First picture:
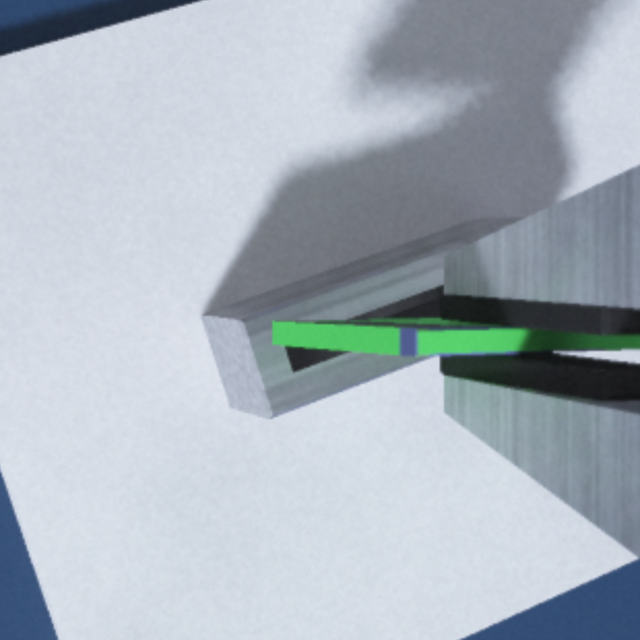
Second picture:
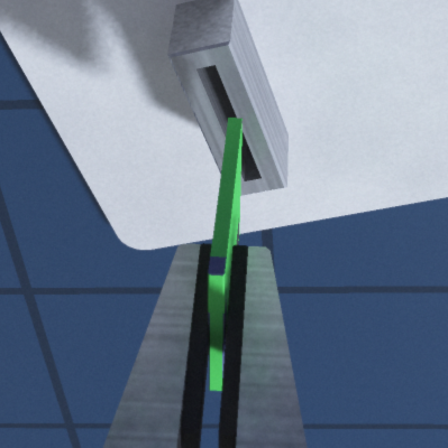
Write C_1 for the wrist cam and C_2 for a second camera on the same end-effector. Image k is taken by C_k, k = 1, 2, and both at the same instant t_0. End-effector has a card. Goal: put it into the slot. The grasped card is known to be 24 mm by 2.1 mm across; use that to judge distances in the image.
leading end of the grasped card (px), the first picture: (393, 330)
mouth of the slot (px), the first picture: (404, 315)
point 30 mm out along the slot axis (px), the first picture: (534, 327)
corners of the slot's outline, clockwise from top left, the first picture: (283, 342), (509, 260), (518, 289), (292, 373)
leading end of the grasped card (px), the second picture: (234, 176)
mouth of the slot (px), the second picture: (230, 126)
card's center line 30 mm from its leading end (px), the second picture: (217, 324)
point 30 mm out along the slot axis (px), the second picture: (217, 269)
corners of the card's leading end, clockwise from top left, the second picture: (228, 116), (242, 117), (239, 231), (227, 230)
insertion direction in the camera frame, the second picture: [0.03, -0.66, 0.75]
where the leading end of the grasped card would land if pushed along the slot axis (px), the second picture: (236, 144)
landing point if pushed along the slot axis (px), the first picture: (366, 326)

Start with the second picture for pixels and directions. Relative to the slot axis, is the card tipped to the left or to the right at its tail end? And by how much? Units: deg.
left, 1°

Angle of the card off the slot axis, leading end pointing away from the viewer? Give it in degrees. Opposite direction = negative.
2

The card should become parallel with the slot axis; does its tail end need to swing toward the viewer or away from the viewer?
away

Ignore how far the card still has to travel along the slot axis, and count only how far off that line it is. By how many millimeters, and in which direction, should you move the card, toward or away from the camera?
3.9 mm toward the camera

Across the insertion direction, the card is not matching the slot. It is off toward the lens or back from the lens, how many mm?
Back from the lens, 3.9 mm.

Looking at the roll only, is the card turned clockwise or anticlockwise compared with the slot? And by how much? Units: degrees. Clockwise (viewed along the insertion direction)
clockwise, 18°

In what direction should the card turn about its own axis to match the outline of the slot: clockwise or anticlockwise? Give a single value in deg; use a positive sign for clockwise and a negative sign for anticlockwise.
-18

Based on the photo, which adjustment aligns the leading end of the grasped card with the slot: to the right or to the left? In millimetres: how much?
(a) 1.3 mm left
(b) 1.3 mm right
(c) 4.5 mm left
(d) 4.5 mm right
a

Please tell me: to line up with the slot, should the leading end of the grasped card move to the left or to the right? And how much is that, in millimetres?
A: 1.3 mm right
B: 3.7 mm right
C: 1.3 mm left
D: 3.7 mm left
C

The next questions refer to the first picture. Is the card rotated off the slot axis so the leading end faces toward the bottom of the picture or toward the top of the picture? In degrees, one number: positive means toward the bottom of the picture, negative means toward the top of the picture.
1

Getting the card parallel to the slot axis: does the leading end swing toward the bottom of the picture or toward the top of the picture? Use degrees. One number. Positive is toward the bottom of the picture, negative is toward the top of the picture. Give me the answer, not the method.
-1
